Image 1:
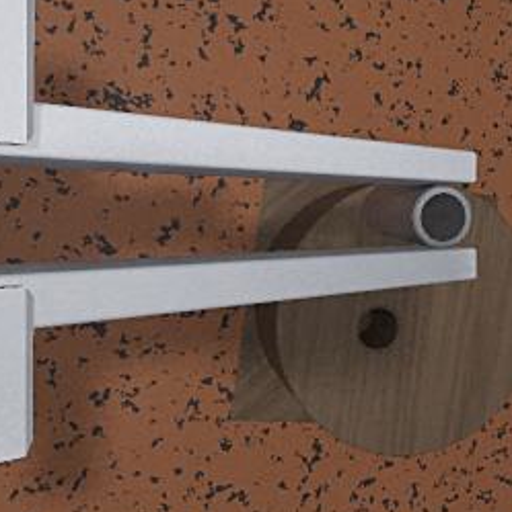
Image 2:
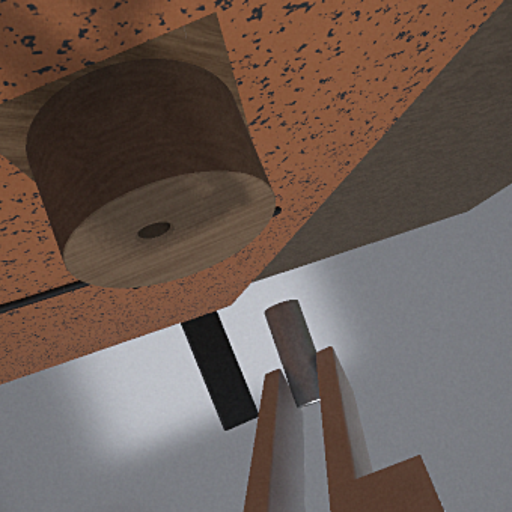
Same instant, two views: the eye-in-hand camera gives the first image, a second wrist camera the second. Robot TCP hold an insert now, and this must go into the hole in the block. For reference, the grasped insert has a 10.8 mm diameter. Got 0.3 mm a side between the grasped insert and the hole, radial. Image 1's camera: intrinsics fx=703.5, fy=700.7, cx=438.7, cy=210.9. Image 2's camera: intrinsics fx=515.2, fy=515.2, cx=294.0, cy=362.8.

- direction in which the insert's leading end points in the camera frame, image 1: [-0.38, -0.04, 0.92]
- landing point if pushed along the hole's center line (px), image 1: [335, 211]
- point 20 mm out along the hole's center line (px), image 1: [404, 341]
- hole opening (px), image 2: [155, 232]

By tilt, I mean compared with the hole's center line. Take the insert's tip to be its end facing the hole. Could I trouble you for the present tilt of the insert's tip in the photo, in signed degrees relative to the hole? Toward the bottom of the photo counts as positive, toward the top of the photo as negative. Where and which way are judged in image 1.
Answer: -3°

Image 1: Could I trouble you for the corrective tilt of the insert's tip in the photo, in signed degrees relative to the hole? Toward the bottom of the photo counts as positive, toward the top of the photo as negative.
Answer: +3°
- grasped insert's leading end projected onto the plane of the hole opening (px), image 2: [227, 175]
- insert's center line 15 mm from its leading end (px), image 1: [412, 213]
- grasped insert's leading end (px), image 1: [387, 209]
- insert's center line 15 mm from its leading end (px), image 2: [297, 354]

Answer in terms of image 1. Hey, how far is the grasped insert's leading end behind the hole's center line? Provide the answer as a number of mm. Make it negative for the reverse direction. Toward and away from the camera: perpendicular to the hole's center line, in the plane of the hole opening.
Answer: -21

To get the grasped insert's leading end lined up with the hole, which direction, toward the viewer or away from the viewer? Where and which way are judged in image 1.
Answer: away
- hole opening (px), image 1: [379, 329]
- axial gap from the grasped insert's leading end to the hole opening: 45 mm
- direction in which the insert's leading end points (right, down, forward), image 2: [-0.33, -0.94, 0.13]
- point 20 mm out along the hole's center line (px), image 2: [175, 285]
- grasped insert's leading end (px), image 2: [281, 306]

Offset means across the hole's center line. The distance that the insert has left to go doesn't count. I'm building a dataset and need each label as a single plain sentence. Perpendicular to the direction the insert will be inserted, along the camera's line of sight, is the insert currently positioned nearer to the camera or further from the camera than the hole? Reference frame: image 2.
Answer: It is positioned nearer to the camera.

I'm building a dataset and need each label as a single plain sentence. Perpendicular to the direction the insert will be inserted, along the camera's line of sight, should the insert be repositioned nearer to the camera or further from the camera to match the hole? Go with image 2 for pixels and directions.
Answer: It should be repositioned further from the camera.
